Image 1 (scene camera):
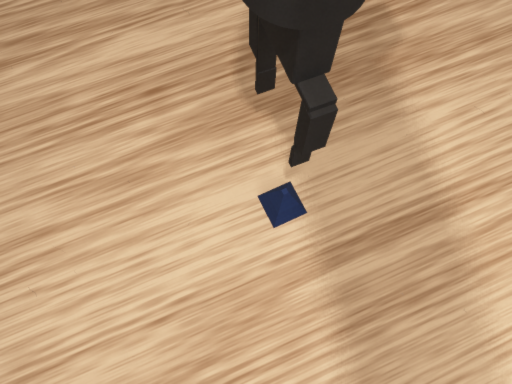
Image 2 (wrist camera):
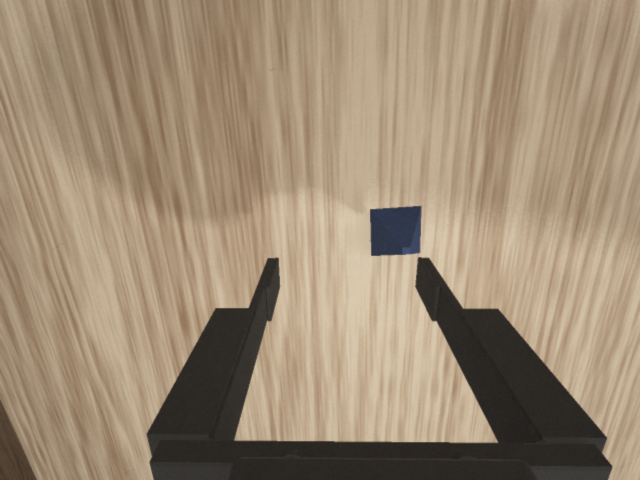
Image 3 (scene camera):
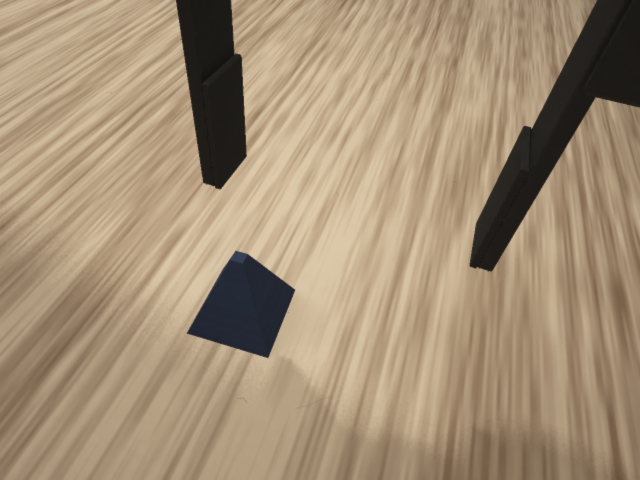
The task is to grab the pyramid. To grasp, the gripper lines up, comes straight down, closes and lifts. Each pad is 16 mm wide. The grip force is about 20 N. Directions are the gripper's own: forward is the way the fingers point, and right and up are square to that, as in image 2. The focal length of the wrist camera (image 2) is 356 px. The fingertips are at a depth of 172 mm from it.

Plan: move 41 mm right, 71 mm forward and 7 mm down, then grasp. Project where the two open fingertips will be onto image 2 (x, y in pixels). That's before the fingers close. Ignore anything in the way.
[353, 234] and [451, 234]

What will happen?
It's held firmly, and lifts cleanly.

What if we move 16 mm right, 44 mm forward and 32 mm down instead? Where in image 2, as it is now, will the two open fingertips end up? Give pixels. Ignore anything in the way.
[315, 286] and [420, 286]

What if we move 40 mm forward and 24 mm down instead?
[289, 278] and [397, 278]

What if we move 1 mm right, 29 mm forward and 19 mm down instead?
[288, 279] and [403, 279]

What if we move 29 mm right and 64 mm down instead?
[337, 377] and [459, 377]

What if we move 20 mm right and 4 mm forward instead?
[320, 268] and [454, 268]

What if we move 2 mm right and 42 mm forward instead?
[292, 241] and [403, 240]

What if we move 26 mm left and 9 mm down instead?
[228, 288] and [361, 288]

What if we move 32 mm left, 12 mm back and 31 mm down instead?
[214, 340] and [349, 340]
